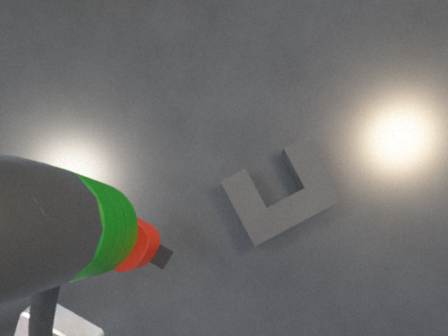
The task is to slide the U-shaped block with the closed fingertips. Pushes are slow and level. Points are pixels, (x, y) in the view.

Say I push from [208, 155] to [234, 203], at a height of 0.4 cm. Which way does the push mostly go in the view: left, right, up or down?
down

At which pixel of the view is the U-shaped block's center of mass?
[283, 196]

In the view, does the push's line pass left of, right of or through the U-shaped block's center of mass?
Left of it

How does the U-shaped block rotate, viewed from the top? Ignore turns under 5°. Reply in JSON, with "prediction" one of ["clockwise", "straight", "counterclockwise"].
{"prediction": "counterclockwise"}
